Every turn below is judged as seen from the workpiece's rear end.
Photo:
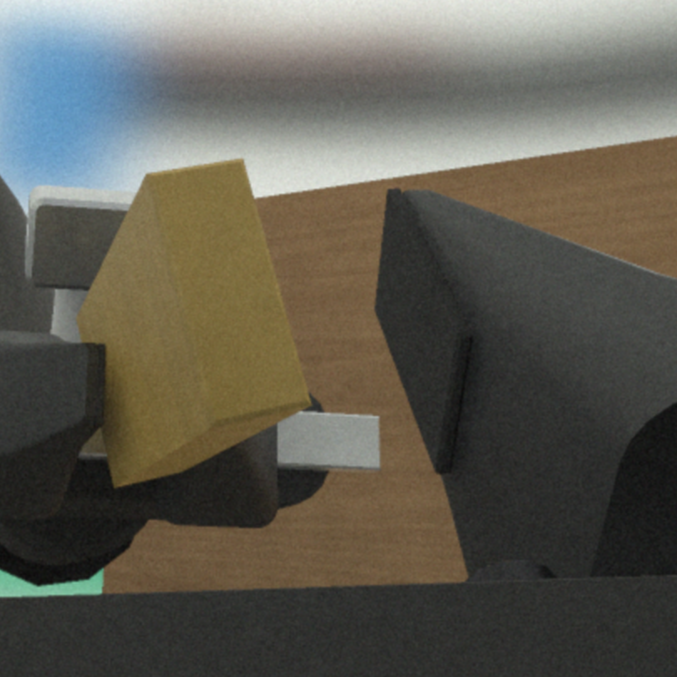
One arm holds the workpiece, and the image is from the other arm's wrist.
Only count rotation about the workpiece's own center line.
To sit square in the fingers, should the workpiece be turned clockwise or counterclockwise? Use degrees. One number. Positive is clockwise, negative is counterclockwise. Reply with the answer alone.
-15
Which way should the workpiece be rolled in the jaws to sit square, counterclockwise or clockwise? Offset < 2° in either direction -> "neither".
counterclockwise
